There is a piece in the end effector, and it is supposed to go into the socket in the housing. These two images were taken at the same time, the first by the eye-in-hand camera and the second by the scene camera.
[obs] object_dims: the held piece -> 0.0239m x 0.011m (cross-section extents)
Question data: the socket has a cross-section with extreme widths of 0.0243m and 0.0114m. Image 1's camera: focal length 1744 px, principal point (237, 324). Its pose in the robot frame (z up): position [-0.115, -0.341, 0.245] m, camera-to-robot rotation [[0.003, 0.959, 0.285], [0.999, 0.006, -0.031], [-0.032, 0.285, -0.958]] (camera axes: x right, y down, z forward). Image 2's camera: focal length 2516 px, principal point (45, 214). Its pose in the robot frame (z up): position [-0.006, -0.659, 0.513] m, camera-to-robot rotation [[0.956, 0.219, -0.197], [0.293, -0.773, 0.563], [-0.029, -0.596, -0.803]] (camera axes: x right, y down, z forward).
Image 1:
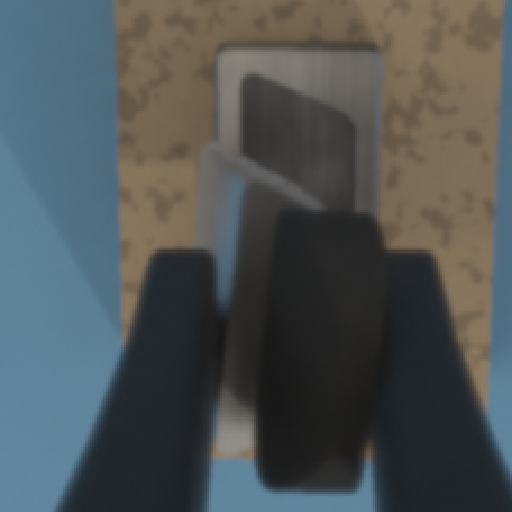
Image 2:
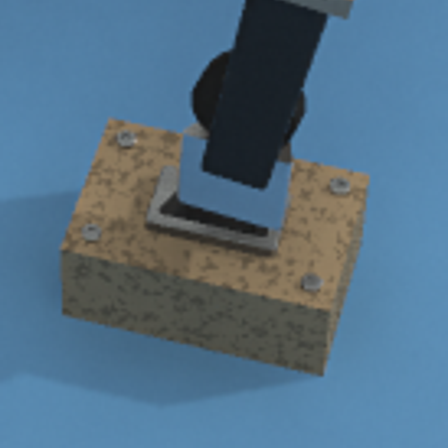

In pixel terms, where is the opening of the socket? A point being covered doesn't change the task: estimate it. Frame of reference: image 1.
(297, 196)
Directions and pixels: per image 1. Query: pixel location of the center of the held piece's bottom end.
(245, 268)
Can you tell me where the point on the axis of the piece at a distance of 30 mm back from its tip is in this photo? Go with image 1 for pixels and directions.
(327, 364)
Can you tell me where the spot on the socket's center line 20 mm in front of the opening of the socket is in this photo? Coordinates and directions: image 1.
(297, 245)
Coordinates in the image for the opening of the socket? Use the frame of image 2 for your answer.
(218, 205)
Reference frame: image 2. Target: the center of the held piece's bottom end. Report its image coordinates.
(236, 201)
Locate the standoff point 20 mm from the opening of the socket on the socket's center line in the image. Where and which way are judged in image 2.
(221, 149)
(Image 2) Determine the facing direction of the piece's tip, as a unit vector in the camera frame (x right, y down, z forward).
[-0.04, 0.76, 0.64]
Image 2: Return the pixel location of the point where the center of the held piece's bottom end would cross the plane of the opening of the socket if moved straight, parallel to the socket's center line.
(234, 228)
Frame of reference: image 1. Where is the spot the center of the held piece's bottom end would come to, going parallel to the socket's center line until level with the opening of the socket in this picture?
(247, 244)
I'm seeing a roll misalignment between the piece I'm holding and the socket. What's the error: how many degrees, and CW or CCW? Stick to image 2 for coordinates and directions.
6° CW
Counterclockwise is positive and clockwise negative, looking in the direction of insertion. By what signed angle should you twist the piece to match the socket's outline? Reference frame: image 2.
+6°
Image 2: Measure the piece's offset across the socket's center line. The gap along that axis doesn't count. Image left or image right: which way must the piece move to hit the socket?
Image left
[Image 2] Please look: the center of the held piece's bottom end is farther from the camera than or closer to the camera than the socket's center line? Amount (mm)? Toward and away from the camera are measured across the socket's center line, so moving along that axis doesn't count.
closer, 6 mm
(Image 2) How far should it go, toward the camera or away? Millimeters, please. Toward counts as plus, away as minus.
-6 mm
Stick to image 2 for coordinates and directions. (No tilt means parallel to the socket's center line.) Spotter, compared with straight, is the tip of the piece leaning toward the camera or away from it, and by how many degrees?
Toward the camera, 14°
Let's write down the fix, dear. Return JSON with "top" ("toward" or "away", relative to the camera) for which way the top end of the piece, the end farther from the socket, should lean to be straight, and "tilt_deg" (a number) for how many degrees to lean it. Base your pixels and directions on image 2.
{"top": "toward", "tilt_deg": 14}
